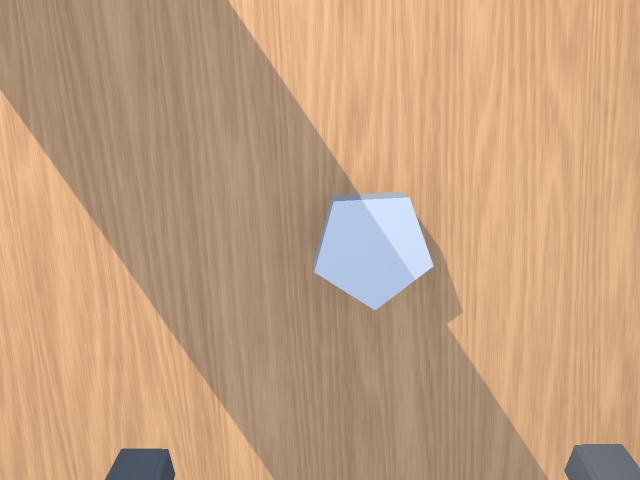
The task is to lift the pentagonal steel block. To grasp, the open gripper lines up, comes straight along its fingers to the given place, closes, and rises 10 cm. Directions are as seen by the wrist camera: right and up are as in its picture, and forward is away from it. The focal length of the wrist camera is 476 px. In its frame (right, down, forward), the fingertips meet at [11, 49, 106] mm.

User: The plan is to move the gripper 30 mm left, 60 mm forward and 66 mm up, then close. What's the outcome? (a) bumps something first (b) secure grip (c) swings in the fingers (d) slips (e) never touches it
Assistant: a

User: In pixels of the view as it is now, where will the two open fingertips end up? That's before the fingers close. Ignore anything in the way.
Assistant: [138, 191] and [391, 188]

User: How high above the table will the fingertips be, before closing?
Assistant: 7 mm

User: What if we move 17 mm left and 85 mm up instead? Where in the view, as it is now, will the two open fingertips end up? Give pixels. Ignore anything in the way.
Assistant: [96, 80] and [492, 74]
